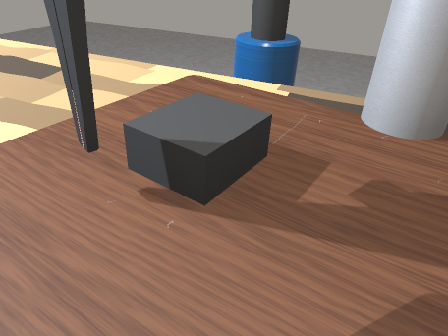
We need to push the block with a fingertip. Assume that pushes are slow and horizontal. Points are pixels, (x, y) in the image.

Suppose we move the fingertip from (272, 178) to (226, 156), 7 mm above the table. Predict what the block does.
It slides, and turns counterclockwise by about 10° (seen from above).
